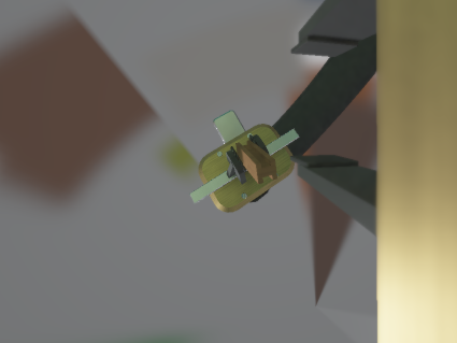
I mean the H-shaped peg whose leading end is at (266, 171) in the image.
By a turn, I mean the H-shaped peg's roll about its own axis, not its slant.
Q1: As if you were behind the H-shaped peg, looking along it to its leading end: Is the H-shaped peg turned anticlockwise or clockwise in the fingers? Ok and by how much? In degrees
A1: anticlockwise, 19°
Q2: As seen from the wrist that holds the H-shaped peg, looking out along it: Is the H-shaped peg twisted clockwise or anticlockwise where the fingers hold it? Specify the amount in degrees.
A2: anticlockwise, 19°
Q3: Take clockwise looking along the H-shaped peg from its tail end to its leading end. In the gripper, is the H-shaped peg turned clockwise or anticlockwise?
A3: anticlockwise
